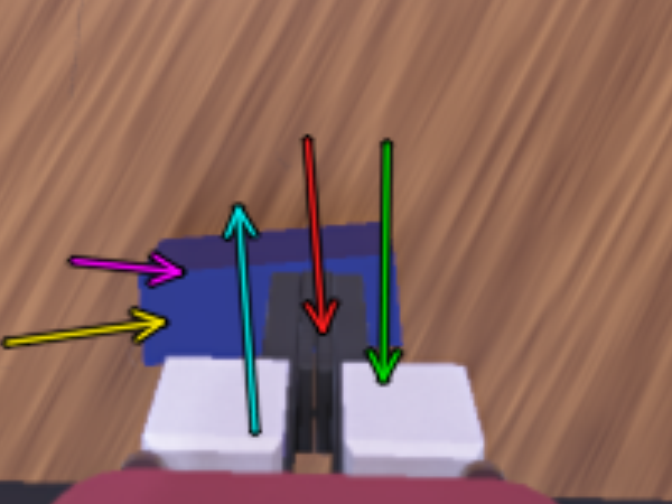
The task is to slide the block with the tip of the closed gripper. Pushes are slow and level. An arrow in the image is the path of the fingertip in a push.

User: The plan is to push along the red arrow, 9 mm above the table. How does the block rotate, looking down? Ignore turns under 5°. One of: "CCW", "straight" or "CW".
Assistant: CW
